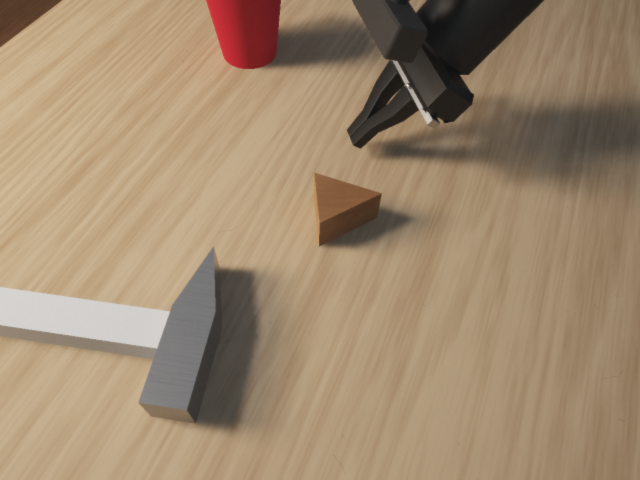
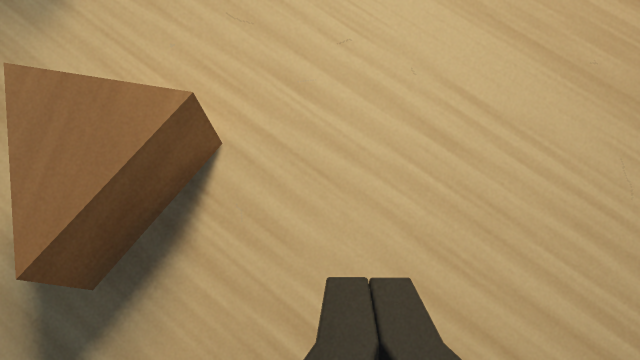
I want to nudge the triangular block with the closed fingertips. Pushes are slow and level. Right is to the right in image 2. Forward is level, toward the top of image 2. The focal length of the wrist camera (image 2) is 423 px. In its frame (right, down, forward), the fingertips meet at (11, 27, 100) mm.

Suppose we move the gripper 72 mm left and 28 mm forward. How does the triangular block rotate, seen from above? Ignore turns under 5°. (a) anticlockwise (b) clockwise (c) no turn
b
